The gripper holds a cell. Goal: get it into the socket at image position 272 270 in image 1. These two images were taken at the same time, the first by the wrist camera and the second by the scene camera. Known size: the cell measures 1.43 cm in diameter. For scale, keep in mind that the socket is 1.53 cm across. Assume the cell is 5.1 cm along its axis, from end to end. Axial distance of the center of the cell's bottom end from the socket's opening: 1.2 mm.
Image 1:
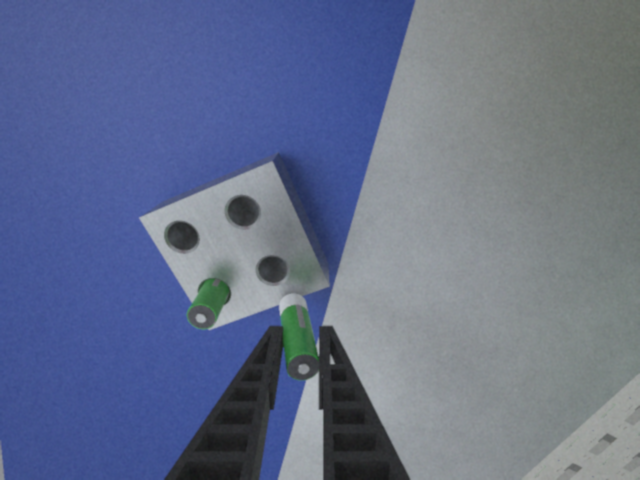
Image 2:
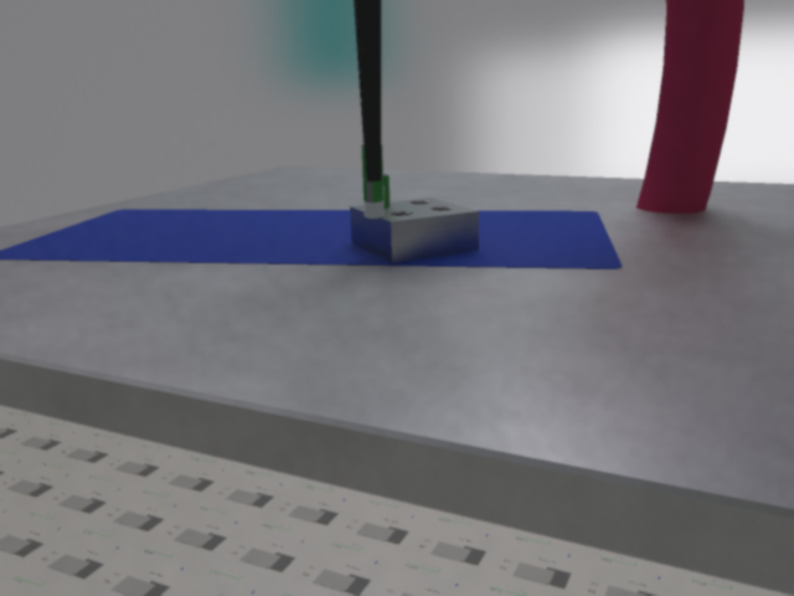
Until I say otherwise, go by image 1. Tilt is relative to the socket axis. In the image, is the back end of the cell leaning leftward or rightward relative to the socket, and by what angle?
Rightward, 9°

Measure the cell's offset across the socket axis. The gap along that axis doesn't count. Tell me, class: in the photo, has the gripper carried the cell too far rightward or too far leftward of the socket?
It has carried it too far rightward.

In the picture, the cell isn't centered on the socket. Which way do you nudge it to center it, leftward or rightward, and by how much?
Leftward, 13.7 mm

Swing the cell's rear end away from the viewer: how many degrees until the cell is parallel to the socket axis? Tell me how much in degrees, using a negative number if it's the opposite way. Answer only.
+2

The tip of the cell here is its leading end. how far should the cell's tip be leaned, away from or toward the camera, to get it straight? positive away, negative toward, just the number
-2°

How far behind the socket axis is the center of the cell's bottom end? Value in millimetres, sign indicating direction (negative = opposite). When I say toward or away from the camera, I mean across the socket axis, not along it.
+17.1

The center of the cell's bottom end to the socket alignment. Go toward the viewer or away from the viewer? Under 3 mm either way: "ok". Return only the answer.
Toward
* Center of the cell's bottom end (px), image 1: [292, 304]
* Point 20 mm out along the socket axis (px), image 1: [267, 289]
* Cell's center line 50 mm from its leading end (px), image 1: [303, 367]
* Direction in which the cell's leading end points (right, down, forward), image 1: [-0.16, -0.37, 0.91]
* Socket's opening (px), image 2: [401, 213]
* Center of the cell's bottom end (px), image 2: [374, 215]
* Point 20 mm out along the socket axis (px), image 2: [400, 185]
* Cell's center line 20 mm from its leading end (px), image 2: [373, 187]
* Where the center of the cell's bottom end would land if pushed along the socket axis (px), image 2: [374, 217]
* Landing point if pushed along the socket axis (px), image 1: [292, 303]
